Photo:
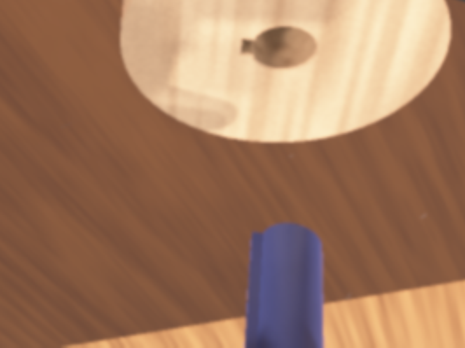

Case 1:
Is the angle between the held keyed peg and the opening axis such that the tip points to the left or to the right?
right
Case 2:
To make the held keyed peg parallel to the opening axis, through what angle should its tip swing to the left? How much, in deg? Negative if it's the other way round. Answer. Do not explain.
7
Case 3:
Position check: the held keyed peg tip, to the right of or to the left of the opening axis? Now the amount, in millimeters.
left, 2.0 mm
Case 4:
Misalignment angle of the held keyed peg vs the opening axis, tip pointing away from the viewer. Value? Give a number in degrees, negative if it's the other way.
11
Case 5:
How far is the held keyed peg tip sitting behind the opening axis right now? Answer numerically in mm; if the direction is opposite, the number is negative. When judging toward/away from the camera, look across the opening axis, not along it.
16.0
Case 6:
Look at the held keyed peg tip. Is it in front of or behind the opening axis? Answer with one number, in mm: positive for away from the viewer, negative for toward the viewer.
16.0
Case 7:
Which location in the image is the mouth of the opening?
[283, 49]
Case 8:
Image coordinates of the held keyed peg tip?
[291, 241]
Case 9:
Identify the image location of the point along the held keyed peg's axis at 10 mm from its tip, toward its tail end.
[290, 319]
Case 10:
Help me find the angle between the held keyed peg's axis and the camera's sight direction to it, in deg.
52 deg
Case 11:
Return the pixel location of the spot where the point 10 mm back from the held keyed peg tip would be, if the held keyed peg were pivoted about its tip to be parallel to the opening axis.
[301, 328]
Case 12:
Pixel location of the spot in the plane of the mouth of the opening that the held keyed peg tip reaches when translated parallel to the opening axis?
[277, 122]
